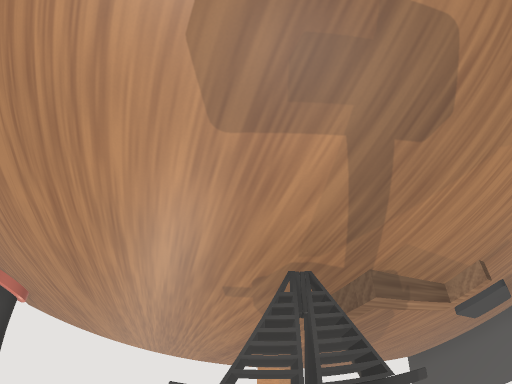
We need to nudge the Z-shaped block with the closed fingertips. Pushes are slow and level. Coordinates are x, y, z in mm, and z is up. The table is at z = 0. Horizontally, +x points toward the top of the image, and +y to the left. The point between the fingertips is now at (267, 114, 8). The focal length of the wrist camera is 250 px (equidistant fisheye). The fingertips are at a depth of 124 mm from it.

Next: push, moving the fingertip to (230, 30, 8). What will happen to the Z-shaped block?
It slides along with almost no turn.

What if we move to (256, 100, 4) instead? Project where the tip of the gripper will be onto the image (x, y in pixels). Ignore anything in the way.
(319, 277)

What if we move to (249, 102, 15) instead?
(314, 300)
